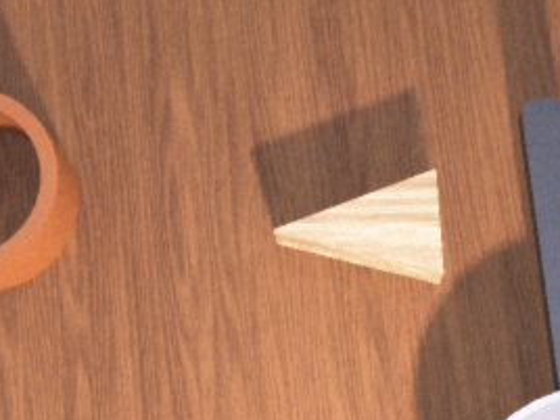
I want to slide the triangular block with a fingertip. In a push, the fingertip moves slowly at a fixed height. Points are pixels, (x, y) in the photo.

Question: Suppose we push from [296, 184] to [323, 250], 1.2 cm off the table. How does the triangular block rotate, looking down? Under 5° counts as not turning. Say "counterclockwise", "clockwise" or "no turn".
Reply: counterclockwise
